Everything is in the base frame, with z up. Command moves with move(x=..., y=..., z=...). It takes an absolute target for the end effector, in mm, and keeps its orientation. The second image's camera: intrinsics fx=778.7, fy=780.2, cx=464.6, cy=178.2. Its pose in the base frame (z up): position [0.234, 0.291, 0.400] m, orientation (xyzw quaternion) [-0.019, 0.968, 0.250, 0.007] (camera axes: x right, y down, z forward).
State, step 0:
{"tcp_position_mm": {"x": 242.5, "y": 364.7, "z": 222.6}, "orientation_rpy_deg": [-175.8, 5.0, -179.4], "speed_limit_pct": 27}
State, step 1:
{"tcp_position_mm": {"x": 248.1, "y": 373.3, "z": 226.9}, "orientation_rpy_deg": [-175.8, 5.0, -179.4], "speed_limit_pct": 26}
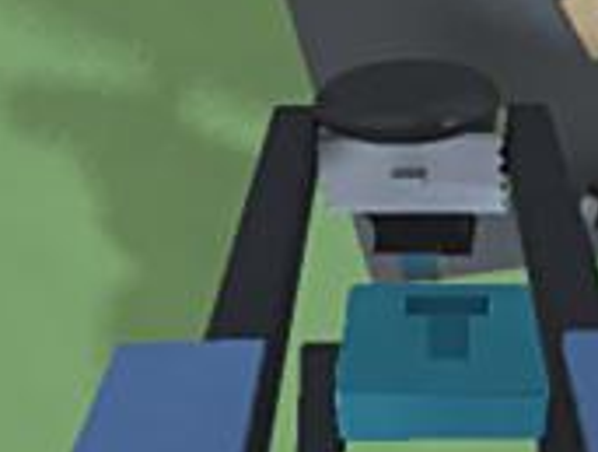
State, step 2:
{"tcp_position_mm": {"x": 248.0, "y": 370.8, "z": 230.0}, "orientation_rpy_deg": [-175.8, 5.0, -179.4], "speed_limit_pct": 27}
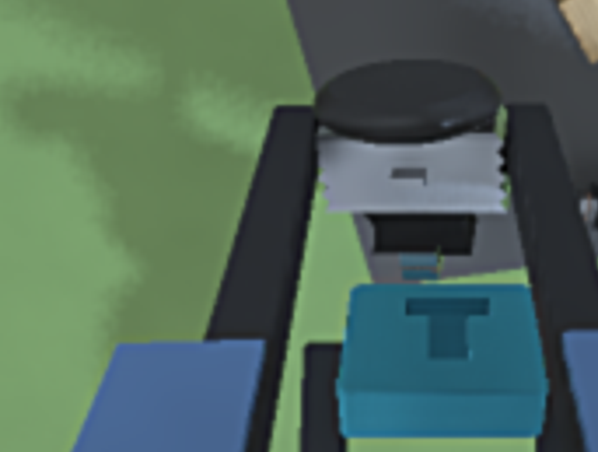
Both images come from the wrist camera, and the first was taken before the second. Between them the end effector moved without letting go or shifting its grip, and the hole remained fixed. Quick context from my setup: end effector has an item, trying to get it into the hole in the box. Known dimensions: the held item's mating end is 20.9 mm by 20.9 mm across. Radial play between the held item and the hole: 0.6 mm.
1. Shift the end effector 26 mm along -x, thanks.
move(x=222.0, y=370.8, z=230.0)
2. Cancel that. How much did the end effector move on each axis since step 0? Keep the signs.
{"x": 5.5, "y": 6.1, "z": 7.4}
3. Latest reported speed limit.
27%
